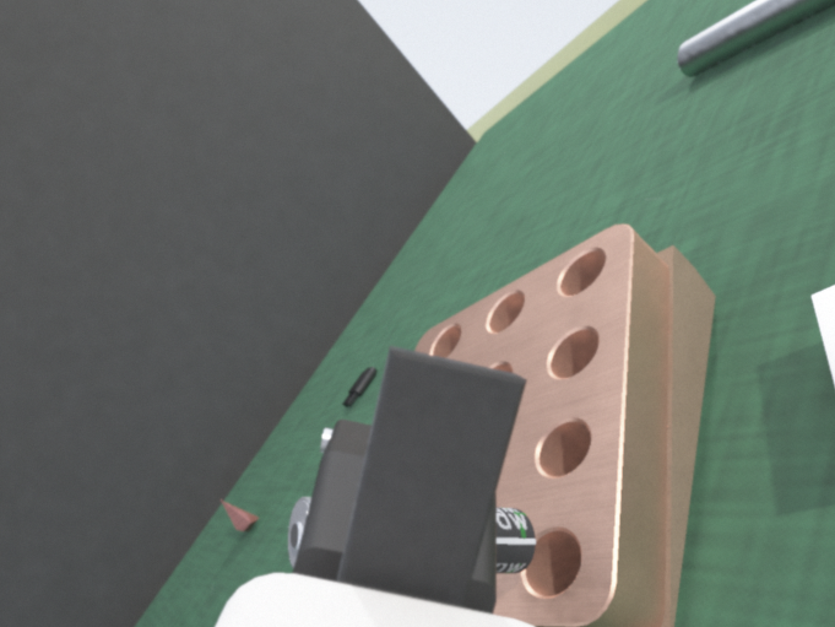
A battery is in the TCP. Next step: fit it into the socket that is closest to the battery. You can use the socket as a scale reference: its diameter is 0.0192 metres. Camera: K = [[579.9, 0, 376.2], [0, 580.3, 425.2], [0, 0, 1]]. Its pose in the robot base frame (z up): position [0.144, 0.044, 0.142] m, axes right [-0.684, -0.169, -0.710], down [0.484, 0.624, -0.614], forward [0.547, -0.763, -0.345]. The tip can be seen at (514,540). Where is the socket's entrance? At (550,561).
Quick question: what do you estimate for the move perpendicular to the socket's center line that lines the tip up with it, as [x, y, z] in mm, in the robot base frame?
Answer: [-4.5, 5.3, -0.7]
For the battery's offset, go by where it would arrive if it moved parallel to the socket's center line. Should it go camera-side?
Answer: Yes.
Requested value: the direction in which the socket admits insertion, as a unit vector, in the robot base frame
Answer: [-0.07, -0.19, -0.98]
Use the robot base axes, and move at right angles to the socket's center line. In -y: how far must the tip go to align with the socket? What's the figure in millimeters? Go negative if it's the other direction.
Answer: -5
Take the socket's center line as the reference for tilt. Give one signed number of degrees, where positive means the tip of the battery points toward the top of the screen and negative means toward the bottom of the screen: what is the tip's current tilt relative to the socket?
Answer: 21
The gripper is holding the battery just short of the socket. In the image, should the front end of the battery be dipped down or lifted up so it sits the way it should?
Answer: down
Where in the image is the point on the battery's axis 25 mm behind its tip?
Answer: (441,538)
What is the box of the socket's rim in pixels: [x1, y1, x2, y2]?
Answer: [523, 529, 579, 595]
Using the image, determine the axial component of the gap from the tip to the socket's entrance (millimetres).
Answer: 9
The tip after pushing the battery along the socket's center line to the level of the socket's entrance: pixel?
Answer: (534,551)
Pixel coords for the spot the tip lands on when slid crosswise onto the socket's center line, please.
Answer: (529,550)
